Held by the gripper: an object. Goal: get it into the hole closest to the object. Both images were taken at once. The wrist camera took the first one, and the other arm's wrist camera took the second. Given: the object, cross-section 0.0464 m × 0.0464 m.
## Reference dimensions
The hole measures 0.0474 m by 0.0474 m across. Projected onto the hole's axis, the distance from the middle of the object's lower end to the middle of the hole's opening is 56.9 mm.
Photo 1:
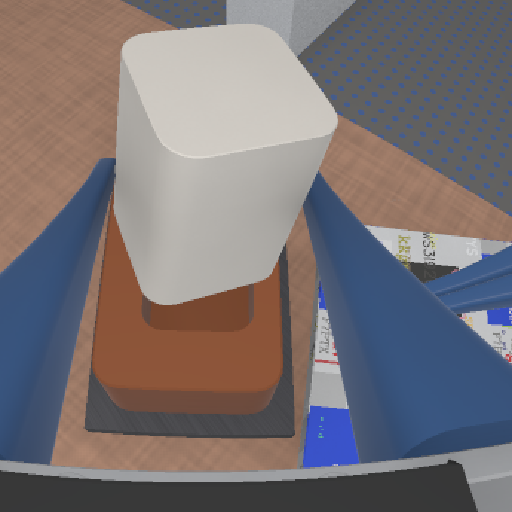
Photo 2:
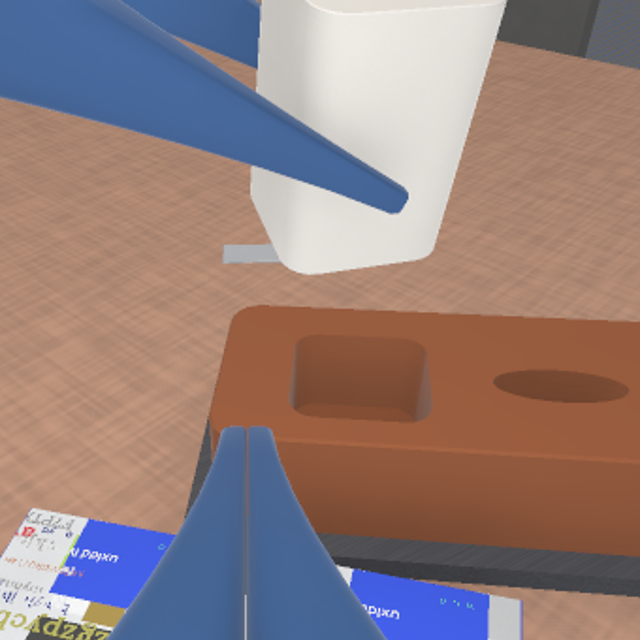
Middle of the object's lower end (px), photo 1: (193, 235)
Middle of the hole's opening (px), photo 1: (198, 280)
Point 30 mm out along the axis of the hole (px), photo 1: (197, 246)
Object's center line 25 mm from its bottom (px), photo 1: (203, 187)
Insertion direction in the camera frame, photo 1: [0.01, 0.59, 0.81]
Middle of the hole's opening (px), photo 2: (360, 375)
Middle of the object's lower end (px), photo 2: (339, 218)
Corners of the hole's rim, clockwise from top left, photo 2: (296, 333), (425, 339), (434, 424), (286, 415)
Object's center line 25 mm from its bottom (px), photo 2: (353, 139)
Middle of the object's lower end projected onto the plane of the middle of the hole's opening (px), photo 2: (329, 372)
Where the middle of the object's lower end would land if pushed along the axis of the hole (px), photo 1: (196, 302)

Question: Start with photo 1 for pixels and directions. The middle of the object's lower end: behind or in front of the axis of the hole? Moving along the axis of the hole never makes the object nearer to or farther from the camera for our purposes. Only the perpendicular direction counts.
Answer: In front

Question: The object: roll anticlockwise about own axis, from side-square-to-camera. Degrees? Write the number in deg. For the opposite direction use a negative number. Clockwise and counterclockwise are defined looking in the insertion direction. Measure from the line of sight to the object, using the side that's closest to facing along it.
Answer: 31

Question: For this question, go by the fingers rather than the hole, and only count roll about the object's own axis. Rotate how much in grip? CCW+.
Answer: -21°

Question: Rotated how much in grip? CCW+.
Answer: +21°

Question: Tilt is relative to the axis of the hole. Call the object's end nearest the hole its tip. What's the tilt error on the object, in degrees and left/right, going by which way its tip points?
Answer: 9° left

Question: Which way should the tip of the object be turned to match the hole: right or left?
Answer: Right

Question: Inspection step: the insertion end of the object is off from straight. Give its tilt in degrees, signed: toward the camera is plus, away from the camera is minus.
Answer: 4°

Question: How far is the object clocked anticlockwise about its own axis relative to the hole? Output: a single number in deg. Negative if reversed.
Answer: 22

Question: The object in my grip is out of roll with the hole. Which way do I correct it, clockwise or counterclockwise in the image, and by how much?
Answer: Clockwise, by 22°.
